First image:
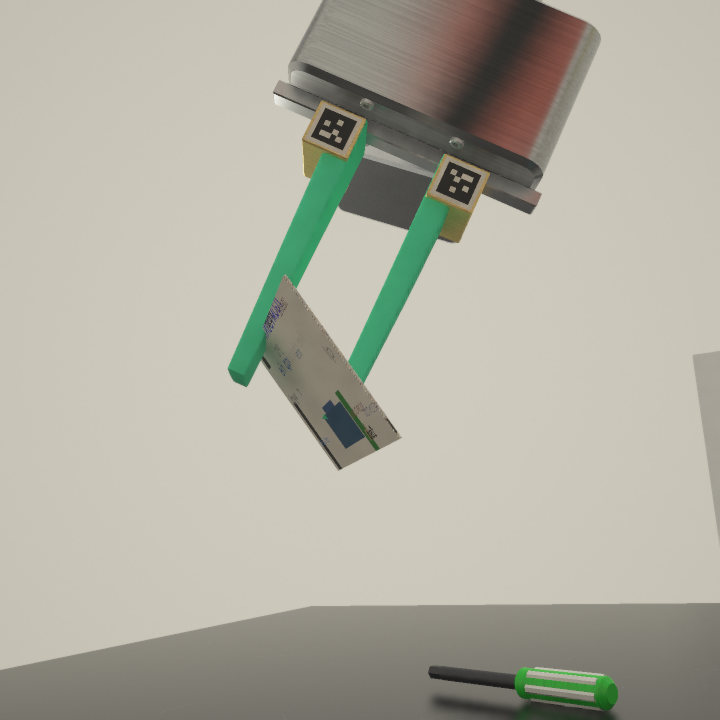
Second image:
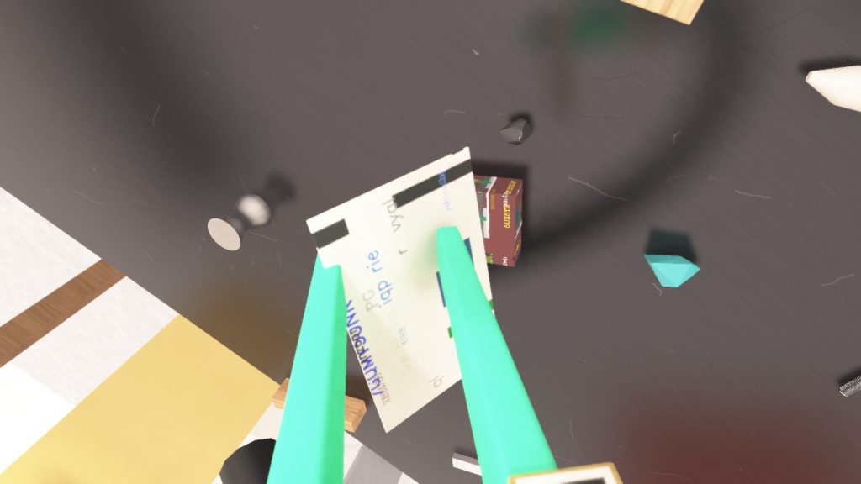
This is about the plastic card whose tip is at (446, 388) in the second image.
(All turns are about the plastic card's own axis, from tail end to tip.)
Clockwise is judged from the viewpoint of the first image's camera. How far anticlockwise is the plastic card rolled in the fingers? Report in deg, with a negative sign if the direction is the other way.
-29.1
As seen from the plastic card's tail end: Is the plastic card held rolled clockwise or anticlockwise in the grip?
anticlockwise
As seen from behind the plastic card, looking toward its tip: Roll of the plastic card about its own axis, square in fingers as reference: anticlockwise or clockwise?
anticlockwise
